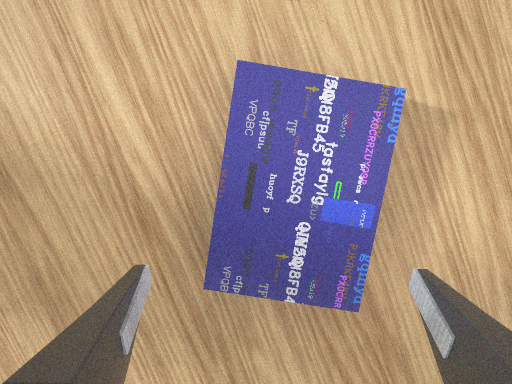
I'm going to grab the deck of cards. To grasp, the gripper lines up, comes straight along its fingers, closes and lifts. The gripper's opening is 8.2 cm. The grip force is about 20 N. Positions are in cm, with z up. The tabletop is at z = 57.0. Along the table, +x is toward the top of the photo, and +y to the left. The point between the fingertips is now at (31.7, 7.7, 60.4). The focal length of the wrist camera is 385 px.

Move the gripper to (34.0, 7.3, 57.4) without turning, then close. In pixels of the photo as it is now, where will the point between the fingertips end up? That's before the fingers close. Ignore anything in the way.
(284, 189)

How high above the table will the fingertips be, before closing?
0.4 cm

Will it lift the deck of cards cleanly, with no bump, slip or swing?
Yes.

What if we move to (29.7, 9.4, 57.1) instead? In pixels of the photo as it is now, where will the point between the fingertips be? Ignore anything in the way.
(231, 292)

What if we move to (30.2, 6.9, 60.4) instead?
(305, 318)
